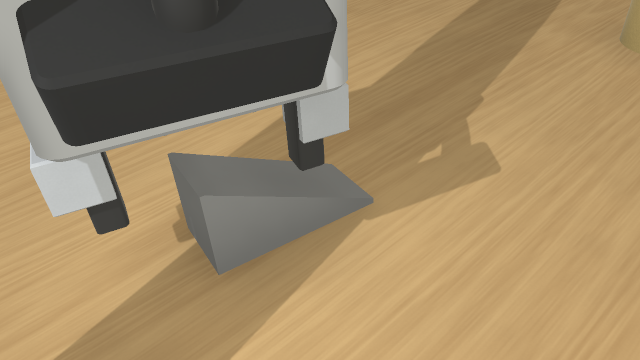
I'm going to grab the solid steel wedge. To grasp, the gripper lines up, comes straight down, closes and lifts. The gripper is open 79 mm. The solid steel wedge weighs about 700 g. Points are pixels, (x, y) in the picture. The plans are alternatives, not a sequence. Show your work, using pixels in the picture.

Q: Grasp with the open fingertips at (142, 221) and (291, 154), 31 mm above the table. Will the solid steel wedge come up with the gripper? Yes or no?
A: Way in: clear.
The fingers overlap it by 15 mm from their tips.
They meet a corner or a slope.
That's too steep for friction to hold.
Answer: No

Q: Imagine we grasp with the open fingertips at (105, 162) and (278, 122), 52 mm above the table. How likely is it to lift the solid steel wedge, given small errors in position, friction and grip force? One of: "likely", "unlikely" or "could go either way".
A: Way in: clear.
Between the pads: nothing. They close 6 mm short of it.
Answer: unlikely
